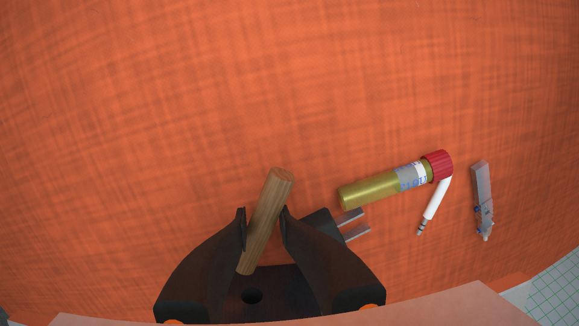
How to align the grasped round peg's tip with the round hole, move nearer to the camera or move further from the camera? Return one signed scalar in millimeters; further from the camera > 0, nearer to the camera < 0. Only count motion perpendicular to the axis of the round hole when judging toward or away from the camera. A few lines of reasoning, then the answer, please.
Leading end at (243, 266), round hole at (251, 295)
Gap along the axis ≈ 19.0 mm
Pushed straight in, it lands at (247, 290)
Its miss has a component of 6.3 px further from the camera
Scale that way ≈ 1.31 px/mm
Offset = 6.3 / 1.31 = 4.8 mm
Answer: -4.8

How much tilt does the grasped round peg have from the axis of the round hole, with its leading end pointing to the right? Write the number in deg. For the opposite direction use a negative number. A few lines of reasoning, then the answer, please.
Leading end at (243, 266)
50 mm back along its center line: (276, 189)
If it were straight, that would be at (232, 184)
The difference has a component of 43.3 px to the right
At about 2.27 px/mm, that's 43.3 / 2.27 = 19.1 mm
Its tail end leans asin(19.1 / 50) = 22° that way, so its leading end points to the left
Answer: -22

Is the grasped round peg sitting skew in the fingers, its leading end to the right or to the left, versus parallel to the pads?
left
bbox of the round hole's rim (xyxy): [240, 287, 262, 304]
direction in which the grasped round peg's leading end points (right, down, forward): [-0.37, 0.86, 0.35]
